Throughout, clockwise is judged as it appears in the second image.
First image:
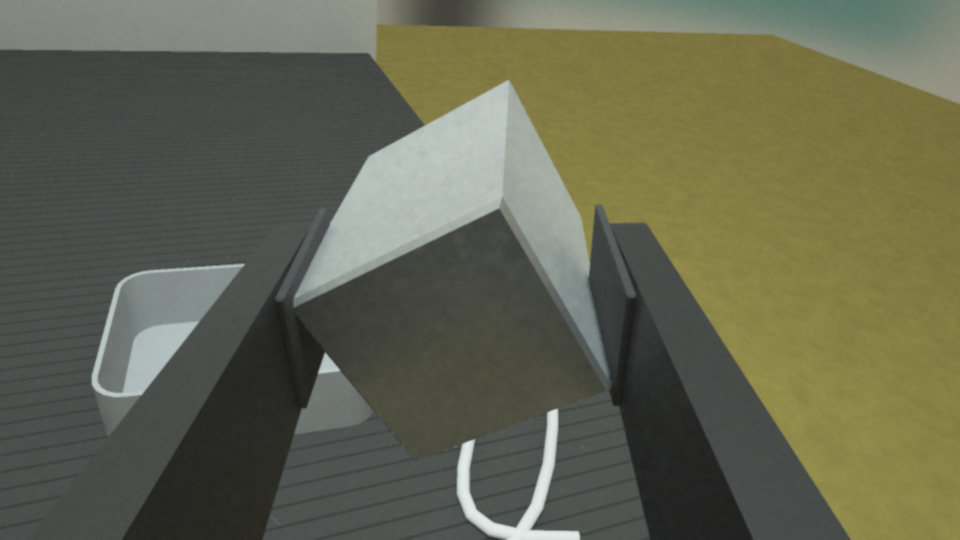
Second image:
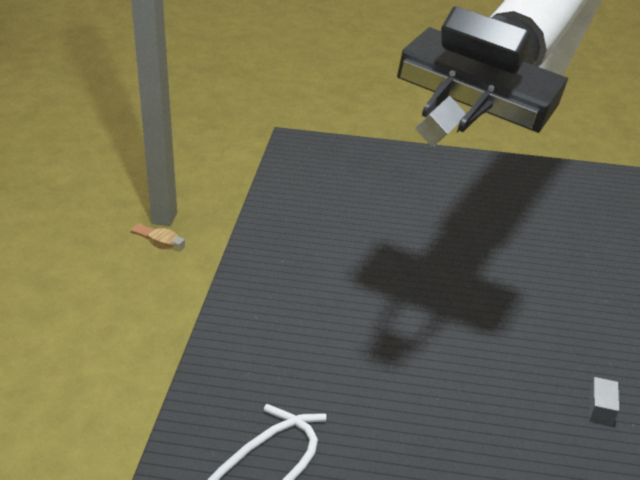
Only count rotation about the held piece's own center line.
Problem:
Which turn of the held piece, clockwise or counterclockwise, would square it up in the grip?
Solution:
counterclockwise
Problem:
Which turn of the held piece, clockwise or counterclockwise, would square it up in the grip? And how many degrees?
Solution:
counterclockwise, 29 degrees
